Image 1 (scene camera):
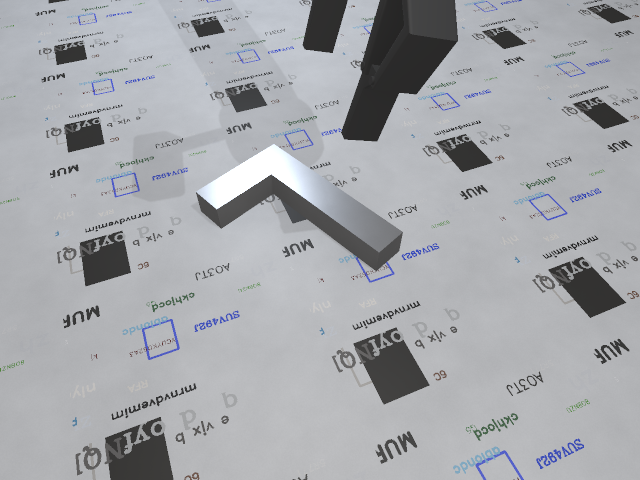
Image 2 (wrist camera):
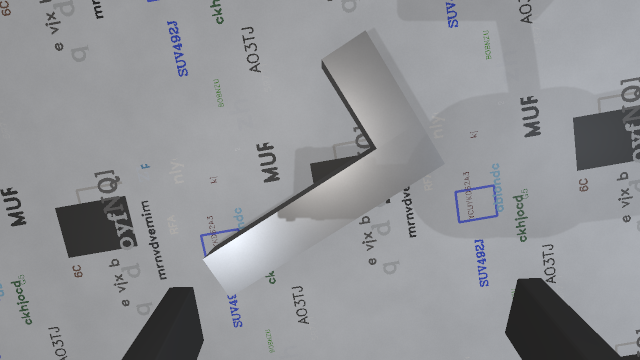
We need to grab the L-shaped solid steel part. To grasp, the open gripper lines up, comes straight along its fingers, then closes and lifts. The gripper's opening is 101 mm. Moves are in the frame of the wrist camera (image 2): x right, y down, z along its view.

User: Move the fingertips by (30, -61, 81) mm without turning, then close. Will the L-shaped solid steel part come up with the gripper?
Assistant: No

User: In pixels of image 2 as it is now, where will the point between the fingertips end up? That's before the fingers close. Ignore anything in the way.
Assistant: (394, 147)

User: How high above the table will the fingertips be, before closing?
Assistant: 25 mm

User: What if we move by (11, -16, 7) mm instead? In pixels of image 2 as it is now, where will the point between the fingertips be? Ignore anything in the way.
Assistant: (383, 255)

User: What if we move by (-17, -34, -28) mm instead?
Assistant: (296, 213)
